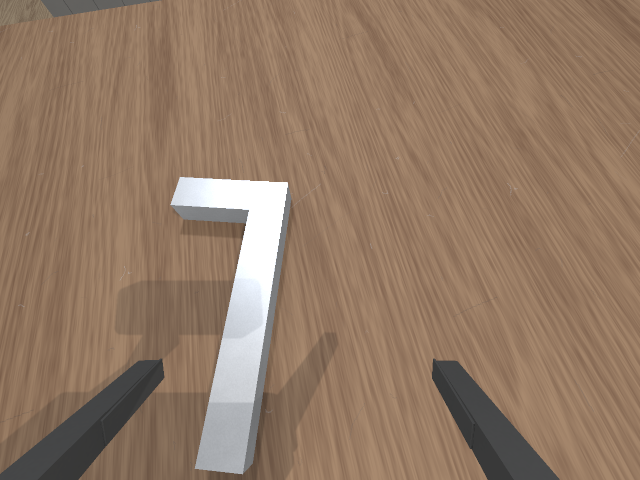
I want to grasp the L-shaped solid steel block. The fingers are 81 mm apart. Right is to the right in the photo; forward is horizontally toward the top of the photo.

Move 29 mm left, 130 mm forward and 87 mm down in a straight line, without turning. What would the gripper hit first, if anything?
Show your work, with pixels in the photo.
Path of the gripper's tip: [296, 368] to [275, 183]
Height above the table: 92 mm to 5 mm
After 129 mm, a finger hits the L-shaped solid steel block at [215, 204].
Answer: The L-shaped solid steel block
